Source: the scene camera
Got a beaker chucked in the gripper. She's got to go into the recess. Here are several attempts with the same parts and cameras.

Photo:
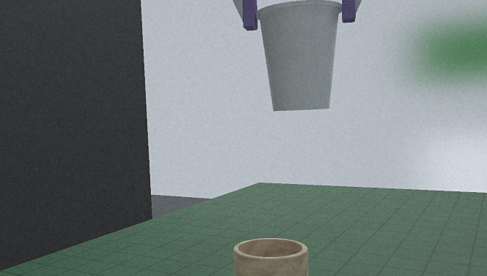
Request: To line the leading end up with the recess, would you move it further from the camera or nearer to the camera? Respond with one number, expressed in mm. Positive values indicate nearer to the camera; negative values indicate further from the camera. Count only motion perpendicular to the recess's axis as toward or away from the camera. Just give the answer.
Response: 9

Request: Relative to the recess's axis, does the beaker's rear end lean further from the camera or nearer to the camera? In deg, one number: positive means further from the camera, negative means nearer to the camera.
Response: 1

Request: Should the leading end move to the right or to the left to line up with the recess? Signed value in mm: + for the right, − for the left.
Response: -16

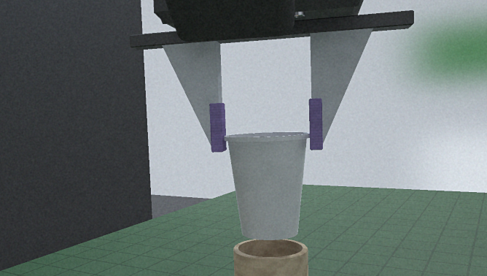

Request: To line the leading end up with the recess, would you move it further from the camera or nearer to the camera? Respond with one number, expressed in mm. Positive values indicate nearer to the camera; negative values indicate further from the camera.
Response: 0

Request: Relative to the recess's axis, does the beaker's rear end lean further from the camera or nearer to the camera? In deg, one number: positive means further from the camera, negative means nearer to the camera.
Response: 0

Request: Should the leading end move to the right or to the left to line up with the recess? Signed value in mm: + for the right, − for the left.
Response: 0

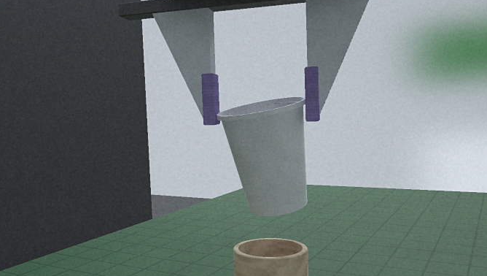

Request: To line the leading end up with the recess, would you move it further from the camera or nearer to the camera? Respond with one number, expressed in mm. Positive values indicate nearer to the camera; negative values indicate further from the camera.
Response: -5

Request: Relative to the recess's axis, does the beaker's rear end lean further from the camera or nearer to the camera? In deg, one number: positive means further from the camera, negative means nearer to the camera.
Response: -7

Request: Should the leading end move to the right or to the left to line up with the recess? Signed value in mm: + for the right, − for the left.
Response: -4

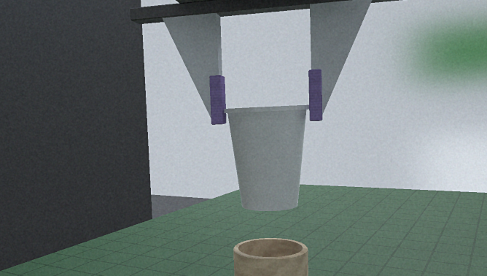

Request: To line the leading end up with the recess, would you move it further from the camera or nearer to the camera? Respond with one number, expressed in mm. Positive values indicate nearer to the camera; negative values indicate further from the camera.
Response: 2

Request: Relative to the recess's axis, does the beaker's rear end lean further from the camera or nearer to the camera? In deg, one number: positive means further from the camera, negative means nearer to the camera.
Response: 0

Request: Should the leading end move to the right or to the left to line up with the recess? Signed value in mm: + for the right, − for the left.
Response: 0

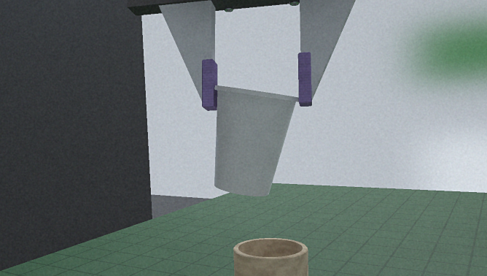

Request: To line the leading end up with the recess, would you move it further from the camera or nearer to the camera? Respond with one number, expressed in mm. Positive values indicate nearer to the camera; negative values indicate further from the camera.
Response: 2

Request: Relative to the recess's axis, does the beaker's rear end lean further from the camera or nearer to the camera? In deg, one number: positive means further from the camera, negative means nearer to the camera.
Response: -1

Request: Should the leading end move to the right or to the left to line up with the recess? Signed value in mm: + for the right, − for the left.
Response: 13

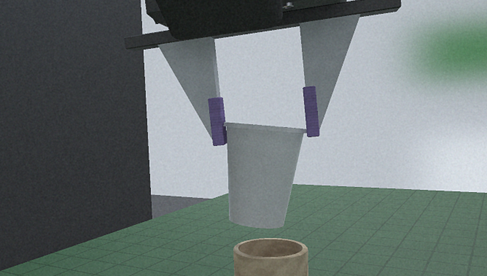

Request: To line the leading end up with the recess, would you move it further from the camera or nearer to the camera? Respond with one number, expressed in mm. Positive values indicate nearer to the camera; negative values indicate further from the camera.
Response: 4

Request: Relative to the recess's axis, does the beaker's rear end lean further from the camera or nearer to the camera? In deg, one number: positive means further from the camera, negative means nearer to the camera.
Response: 2

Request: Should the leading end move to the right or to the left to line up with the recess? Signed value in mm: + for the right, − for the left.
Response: 6

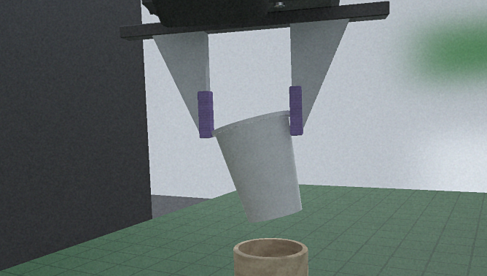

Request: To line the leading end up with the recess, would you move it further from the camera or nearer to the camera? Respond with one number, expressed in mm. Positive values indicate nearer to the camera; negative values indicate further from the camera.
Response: 5

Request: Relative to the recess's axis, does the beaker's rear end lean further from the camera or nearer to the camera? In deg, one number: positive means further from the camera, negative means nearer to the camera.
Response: 7

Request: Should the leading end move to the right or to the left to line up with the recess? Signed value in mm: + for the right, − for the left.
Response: -3

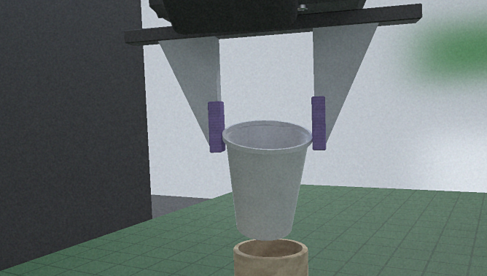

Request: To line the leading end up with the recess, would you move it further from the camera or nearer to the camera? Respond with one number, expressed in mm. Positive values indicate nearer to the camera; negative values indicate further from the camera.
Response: 2

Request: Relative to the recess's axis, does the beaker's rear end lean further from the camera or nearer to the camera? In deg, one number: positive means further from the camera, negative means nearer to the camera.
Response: -17

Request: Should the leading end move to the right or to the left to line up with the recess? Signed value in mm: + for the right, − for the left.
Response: 3
